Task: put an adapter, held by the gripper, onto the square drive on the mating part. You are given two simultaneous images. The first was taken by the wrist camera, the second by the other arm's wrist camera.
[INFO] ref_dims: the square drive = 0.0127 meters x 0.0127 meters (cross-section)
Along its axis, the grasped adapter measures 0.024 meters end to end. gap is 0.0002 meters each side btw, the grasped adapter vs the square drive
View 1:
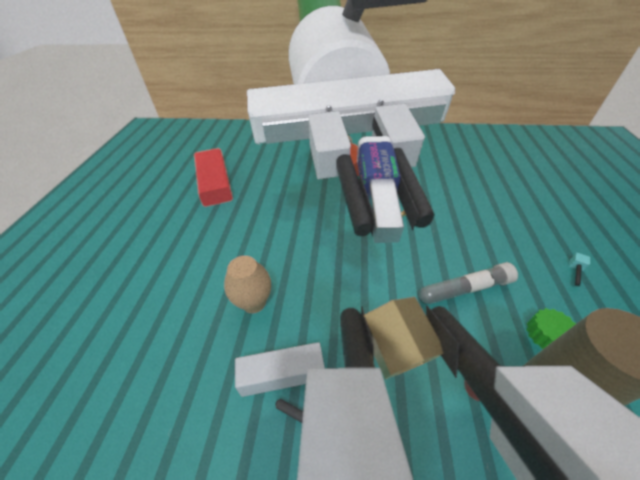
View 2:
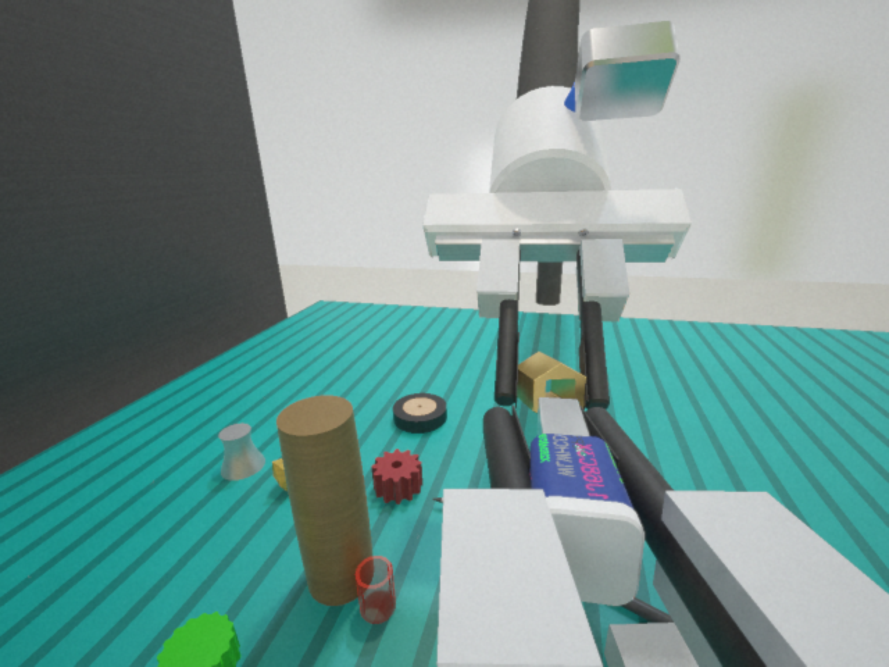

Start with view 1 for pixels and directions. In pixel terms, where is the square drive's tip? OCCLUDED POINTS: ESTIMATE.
(388, 235)

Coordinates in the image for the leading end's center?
(386, 310)

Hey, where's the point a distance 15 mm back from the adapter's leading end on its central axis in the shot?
(403, 344)

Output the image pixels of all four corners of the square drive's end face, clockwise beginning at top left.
(376, 227), (404, 226), (399, 242), (373, 242)

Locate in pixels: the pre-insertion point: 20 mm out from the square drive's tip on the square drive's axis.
(394, 271)

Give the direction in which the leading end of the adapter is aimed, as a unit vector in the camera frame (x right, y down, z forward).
[-0.34, -0.80, 0.49]

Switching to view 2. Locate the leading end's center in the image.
(560, 394)

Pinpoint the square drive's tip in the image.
(557, 416)

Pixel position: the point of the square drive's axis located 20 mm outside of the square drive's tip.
(552, 393)

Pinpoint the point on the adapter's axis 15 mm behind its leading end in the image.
(545, 384)

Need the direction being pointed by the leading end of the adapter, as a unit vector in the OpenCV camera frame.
[0.17, 0.15, -0.97]

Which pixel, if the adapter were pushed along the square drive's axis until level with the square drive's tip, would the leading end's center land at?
(569, 434)

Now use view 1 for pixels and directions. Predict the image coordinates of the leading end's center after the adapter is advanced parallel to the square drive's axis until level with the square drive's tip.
(377, 242)

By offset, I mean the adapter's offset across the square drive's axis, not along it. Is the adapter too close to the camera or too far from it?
Too far

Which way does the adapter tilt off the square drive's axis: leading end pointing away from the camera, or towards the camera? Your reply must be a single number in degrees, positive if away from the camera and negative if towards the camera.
-9

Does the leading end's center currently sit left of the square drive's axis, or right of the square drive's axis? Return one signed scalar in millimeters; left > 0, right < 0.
+5.7

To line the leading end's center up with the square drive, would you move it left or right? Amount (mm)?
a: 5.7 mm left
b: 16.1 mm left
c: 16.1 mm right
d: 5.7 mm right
d

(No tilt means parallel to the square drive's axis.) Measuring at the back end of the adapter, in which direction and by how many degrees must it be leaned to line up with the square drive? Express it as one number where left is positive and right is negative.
+18°

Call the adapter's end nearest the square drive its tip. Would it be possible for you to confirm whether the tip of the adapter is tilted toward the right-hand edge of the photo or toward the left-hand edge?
It is tilted toward the left-hand edge.

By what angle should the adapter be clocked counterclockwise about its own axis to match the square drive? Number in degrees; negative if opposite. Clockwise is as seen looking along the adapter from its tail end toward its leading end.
0
